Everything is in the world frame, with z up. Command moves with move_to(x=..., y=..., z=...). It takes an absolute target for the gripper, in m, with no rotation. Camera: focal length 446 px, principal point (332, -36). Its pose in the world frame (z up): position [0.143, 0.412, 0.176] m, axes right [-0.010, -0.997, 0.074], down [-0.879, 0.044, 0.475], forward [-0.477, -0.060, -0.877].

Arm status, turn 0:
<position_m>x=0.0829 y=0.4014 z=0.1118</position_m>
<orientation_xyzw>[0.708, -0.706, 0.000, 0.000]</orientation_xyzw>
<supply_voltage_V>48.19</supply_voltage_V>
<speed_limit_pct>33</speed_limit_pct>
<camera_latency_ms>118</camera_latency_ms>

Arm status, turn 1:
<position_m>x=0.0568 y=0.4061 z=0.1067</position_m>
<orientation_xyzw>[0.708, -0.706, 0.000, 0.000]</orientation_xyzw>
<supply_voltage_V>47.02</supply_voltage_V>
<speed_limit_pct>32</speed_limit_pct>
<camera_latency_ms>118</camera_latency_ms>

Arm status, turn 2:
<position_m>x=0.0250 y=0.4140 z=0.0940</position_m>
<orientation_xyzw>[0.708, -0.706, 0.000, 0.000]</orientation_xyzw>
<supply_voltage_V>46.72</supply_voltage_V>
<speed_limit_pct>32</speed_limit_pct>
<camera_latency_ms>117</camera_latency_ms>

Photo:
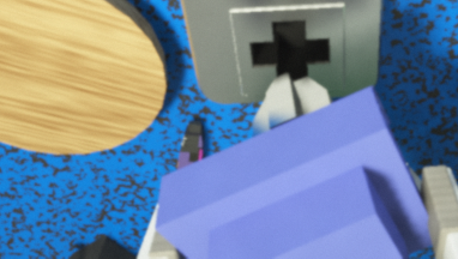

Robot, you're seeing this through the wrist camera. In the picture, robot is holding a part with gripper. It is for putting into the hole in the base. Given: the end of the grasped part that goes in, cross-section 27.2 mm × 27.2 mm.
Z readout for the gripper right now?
0.0940

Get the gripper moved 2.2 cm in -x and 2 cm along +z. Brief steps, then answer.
Now at x=0.0250 y=0.4140 z=0.0940
Move by x=-0.0220 y=0.0000 z=0.0200
x: 0.0250 - 0.0220 = 0.0030
y: 0.4140 + 0.0000 = 0.4140
z: 0.0940 + 0.0200 = 0.1140
Answer: move_to(x=0.0030, y=0.4140, z=0.1140)

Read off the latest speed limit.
32%

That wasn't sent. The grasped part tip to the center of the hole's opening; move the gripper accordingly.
move_to(x=0.0251, y=0.4140, z=0.0738)
